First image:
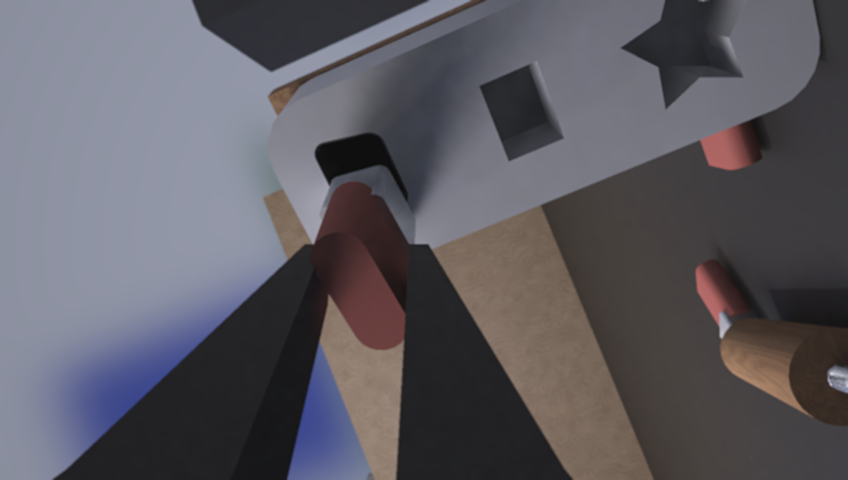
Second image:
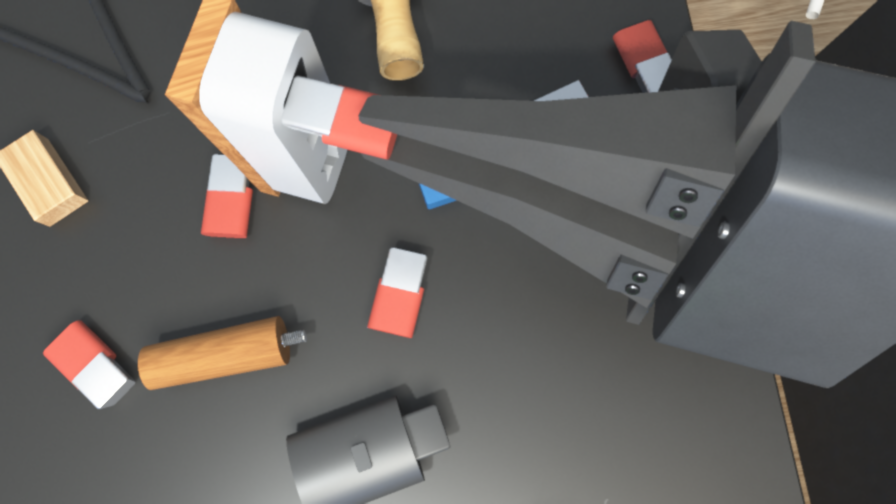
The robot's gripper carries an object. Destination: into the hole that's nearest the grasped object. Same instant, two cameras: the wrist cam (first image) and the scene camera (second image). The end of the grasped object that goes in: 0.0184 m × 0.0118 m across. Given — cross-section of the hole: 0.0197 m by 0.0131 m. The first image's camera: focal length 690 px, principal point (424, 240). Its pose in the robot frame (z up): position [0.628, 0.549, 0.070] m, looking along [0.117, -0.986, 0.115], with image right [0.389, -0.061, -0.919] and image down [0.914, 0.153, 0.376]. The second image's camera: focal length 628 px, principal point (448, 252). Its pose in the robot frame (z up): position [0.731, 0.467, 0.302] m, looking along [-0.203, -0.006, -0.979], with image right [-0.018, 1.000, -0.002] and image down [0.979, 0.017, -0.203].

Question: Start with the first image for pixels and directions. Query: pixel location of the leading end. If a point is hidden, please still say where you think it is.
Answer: (376, 205)
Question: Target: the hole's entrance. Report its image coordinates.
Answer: (364, 179)
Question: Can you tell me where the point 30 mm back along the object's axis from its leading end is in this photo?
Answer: (365, 268)
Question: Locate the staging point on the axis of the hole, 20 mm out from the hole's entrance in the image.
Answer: (359, 214)
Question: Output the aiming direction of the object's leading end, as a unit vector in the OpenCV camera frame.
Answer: [0.00, -0.40, 0.92]
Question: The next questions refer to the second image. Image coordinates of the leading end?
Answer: (292, 104)
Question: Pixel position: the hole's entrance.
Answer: (296, 89)
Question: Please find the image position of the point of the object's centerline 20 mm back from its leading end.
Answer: (345, 117)
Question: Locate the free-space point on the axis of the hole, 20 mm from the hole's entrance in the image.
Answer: (349, 103)
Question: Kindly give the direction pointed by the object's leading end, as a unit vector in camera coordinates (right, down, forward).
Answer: [-0.96, -0.26, 0.10]
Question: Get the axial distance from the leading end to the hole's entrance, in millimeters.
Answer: 0.4 mm
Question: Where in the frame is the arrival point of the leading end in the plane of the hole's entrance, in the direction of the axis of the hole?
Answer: (291, 104)
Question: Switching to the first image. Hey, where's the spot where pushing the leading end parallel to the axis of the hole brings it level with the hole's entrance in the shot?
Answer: (376, 204)
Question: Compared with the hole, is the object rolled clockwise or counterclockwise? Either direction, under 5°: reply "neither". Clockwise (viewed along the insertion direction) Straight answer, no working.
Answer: neither
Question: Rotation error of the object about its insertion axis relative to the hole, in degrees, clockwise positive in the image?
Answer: -4
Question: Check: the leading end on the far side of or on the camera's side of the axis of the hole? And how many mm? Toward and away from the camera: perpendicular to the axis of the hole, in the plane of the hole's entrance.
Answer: Far side, 5.0 mm
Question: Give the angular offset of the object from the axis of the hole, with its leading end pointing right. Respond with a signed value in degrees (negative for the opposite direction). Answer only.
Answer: +2
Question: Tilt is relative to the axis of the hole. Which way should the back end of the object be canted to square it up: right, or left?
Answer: It should be canted right.
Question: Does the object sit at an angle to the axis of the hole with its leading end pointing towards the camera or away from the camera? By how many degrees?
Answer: Towards, 1°
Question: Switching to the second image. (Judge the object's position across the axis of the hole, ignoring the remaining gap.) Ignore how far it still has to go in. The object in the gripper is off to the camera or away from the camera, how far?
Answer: To the camera, 2.0 mm.
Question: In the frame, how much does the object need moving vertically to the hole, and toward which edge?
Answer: 5.5 mm, toward the top edge
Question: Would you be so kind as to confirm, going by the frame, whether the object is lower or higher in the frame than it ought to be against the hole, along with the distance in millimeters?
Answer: Lower, 5.5 mm
